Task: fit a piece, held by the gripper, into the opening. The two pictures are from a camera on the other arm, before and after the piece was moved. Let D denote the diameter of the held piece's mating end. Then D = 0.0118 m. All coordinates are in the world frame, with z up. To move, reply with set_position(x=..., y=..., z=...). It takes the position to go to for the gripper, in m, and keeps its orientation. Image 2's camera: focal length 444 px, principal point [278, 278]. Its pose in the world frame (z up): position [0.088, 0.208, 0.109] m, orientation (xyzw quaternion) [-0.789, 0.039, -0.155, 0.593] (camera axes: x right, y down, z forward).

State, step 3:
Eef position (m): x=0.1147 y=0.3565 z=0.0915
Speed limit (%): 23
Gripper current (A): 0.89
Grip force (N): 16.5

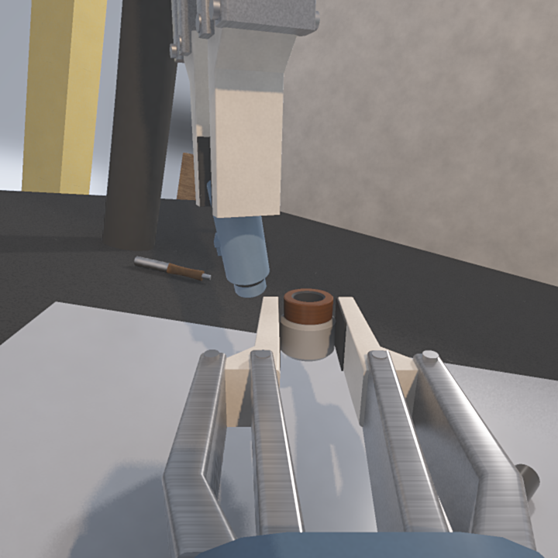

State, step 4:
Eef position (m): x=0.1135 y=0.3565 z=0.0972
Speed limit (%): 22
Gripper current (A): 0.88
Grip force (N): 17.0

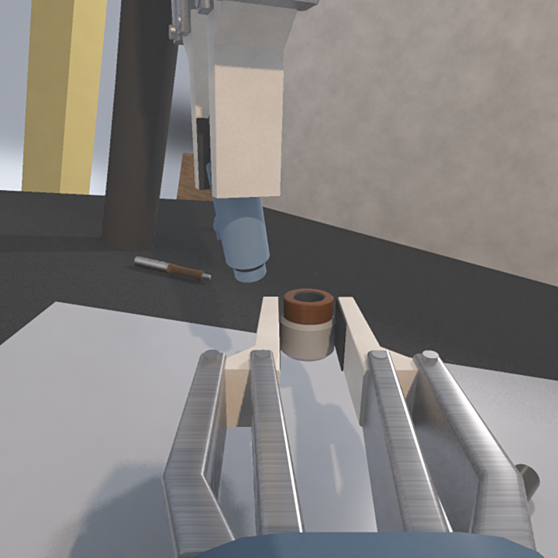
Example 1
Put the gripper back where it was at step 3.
set_position(x=0.1147, y=0.3565, z=0.0915)
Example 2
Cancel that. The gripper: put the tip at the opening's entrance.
set_position(x=0.1392, y=0.3593, z=0.0905)
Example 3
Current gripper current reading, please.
0.88 A
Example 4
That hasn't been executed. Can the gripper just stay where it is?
set_position(x=0.1135, y=0.3565, z=0.0972)
